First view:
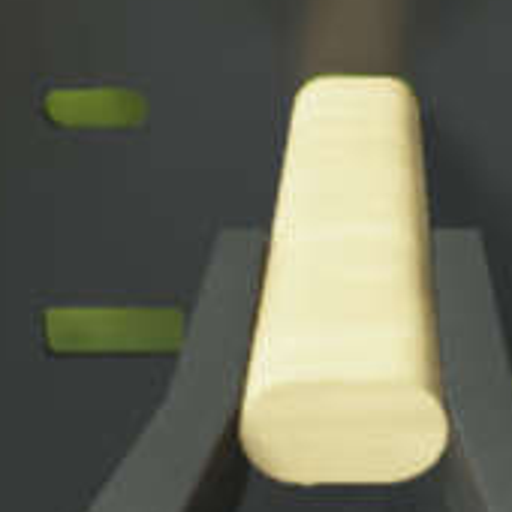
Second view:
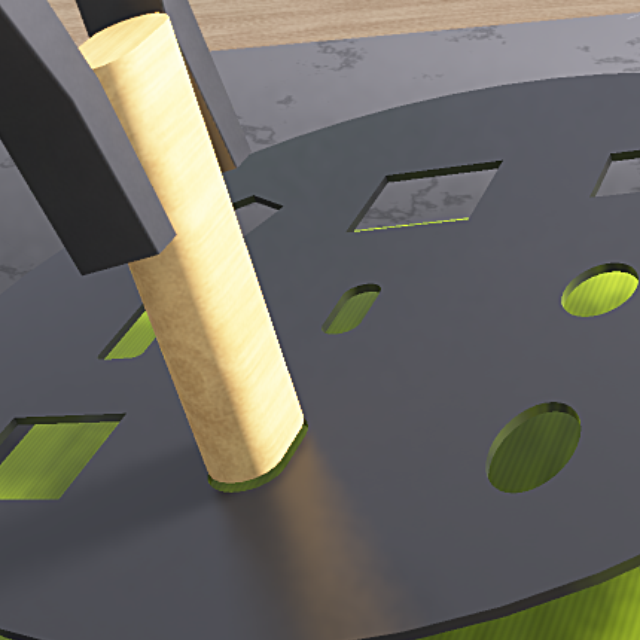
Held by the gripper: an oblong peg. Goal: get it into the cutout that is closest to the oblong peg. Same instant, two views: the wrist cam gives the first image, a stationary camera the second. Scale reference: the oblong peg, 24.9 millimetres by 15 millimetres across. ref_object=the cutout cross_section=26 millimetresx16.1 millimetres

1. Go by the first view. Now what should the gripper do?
It's lined up and straight, so push it straight in.

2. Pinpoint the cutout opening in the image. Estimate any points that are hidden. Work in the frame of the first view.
(357, 108)

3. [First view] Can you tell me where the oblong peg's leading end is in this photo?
(356, 112)

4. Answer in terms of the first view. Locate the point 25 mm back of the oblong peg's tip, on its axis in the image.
(353, 180)

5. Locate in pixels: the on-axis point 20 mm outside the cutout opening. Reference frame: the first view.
(354, 160)

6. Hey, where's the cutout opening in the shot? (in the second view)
(258, 451)

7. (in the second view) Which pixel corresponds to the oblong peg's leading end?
(256, 443)

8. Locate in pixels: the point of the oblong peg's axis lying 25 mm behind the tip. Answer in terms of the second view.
(215, 331)

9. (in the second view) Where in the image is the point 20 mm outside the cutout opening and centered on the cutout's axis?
(226, 363)

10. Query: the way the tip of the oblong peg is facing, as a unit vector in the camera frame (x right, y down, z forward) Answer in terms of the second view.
[0.33, 0.81, 0.48]

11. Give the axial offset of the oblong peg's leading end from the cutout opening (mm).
2 mm

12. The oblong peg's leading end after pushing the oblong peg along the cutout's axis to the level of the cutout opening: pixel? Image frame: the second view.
(258, 451)

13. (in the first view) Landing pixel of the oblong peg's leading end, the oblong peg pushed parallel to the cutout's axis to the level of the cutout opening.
(356, 108)

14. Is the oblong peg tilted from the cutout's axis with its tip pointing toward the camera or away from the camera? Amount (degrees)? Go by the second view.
0°

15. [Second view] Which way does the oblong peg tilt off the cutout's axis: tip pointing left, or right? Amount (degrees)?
0°
